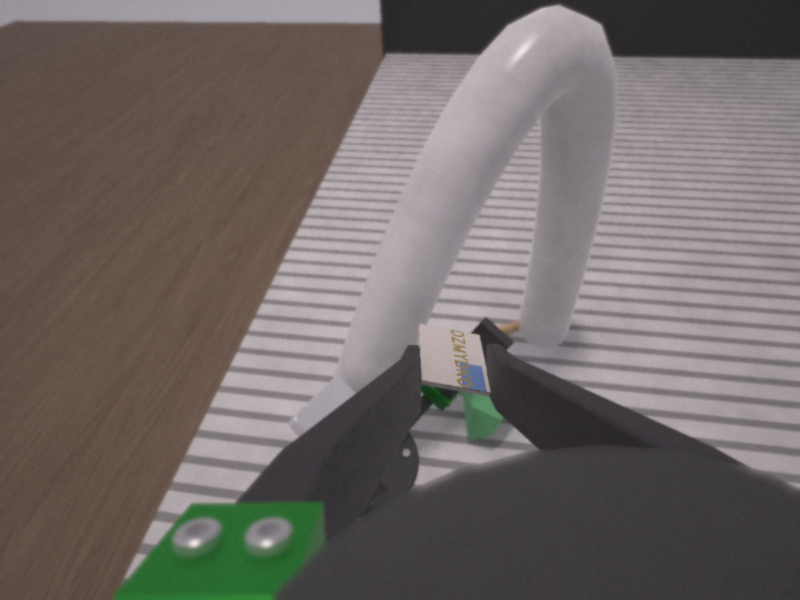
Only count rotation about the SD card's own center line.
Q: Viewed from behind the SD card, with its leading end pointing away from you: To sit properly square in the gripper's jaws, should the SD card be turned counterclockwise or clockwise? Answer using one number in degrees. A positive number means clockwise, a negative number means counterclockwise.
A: -14
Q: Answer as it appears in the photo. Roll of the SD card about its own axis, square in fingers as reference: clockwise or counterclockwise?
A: clockwise
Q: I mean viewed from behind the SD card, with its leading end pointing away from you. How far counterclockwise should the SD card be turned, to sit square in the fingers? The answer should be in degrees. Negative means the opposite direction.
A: 14
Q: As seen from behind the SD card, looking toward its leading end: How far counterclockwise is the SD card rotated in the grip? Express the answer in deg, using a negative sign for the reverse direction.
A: -14
